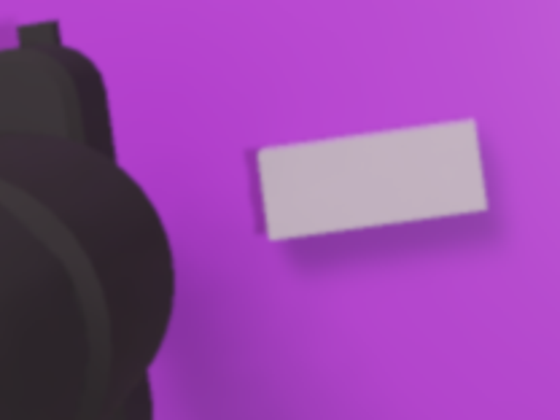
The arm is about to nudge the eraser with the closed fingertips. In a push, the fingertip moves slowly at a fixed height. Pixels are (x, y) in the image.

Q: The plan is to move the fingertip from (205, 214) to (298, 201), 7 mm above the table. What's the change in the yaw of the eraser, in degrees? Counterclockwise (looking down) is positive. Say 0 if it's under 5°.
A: 0
